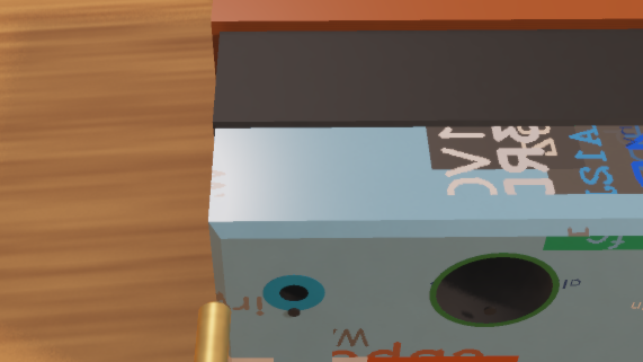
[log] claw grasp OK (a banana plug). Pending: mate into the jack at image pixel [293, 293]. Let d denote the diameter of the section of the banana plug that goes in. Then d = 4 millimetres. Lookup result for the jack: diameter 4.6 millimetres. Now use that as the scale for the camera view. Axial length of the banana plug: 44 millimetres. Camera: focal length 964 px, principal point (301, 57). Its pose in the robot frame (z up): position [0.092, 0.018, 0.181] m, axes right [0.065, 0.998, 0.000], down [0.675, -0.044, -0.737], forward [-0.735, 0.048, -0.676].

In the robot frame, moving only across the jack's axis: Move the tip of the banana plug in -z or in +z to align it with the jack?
-z
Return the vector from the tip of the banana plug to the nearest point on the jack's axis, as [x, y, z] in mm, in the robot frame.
[0.5, 9.6, -27.3]
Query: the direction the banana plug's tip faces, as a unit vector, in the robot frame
[-1.00, 0.06, -0.01]
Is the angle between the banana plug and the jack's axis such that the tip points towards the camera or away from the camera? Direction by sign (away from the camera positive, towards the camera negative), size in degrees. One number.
0.7
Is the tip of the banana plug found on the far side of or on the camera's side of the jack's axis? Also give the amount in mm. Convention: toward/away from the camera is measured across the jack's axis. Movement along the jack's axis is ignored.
camera's side, 27 mm
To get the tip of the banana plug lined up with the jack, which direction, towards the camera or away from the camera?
away
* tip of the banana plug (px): (215, 307)
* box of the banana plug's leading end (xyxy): [203, 301, 226, 314]
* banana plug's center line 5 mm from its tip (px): (212, 343)
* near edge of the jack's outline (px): (294, 284)
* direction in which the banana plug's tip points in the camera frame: [0.00, -0.67, 0.75]
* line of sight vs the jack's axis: 56.3°
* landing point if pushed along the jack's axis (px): (223, 180)
